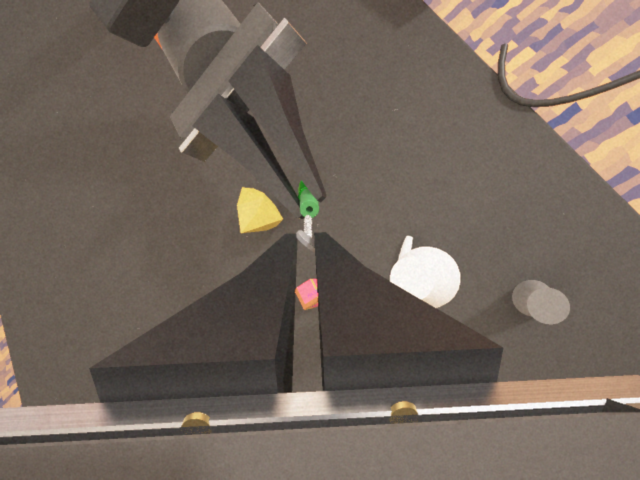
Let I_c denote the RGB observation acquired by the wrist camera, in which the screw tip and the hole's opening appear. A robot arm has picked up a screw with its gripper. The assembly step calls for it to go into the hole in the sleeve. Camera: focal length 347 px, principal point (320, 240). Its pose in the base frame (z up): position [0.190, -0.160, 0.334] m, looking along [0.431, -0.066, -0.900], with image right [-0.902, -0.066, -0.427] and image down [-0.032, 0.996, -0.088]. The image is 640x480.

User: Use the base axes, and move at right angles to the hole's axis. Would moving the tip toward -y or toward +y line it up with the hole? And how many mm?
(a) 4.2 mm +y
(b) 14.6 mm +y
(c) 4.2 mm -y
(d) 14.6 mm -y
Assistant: c
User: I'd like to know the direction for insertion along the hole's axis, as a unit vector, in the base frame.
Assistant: [0.44, -0.47, -0.77]
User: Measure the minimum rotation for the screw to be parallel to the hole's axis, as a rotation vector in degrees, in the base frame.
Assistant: [-4, 0, -2]
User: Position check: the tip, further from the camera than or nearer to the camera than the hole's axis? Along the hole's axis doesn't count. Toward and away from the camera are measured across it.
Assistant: further
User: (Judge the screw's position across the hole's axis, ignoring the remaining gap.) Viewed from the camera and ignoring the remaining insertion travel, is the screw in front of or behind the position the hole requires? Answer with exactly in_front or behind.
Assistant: behind
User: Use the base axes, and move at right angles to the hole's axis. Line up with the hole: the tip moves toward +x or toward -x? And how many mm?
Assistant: -x, 1.6 mm
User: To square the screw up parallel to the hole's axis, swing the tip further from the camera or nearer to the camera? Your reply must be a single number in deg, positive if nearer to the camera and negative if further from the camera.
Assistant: 4
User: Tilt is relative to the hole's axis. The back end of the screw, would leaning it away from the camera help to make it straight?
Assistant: Yes
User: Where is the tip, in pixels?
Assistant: (307, 218)
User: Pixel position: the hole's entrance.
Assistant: (309, 209)
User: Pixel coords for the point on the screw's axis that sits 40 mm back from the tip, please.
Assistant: (308, 243)
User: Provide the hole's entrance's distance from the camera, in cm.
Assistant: 20.4 cm
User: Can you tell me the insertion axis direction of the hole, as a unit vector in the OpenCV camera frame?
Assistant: [-0.04, -0.42, 0.91]
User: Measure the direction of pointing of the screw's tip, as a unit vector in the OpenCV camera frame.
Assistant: [-0.04, -0.35, 0.94]
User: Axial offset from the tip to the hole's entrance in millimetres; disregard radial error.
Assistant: 2.3 mm
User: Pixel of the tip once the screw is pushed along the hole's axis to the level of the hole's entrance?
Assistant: (307, 217)
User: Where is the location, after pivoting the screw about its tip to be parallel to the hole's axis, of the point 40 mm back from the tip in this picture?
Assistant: (308, 248)
